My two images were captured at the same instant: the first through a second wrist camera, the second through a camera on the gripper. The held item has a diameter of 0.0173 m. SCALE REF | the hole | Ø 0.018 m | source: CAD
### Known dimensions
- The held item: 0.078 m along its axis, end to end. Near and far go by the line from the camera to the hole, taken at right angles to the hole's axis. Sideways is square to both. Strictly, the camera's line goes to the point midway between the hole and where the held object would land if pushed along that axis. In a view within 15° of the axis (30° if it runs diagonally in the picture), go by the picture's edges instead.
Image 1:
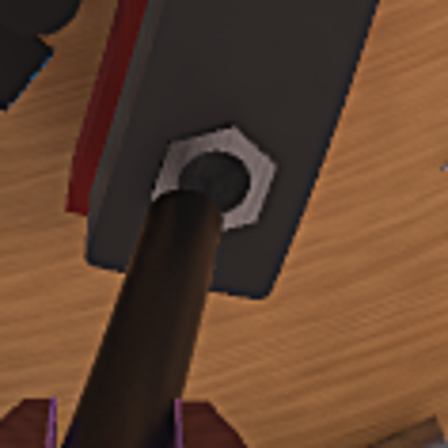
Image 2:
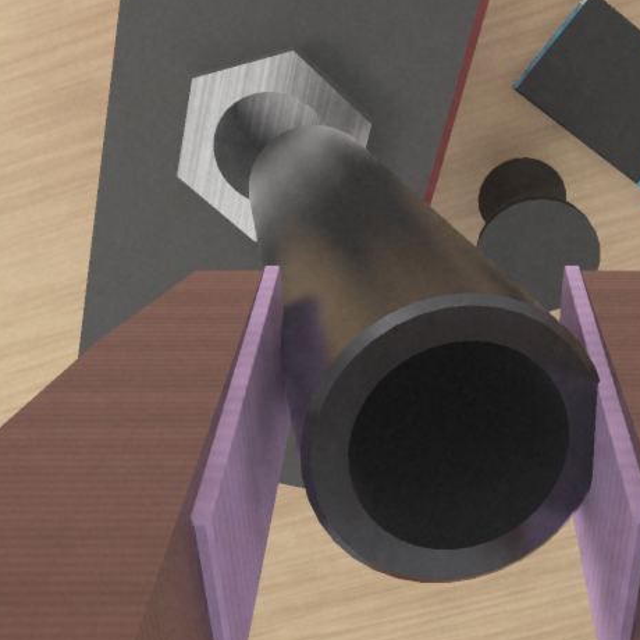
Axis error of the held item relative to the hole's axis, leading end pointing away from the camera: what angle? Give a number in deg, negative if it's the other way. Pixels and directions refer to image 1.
-7

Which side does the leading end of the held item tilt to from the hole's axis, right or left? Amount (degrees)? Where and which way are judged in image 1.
Right, 14°

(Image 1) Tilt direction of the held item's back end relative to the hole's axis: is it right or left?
Left

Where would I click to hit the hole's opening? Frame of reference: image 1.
(214, 183)

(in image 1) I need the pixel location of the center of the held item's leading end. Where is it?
(184, 219)

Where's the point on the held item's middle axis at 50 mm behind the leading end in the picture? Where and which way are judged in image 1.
(137, 380)

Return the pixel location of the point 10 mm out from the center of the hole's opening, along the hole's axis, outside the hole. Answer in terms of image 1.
(218, 202)

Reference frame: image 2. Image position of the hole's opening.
(273, 150)

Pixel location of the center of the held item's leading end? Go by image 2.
(314, 190)

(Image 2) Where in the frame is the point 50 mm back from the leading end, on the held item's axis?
(376, 298)

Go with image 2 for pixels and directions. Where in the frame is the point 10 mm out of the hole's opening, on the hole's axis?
(262, 172)

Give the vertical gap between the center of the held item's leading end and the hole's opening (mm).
17.6 mm

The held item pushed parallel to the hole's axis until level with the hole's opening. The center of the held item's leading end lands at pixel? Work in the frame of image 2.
(326, 149)

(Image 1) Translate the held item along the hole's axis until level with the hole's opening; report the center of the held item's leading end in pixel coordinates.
(180, 185)

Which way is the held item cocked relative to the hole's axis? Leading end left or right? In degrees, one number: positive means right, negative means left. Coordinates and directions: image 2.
-7
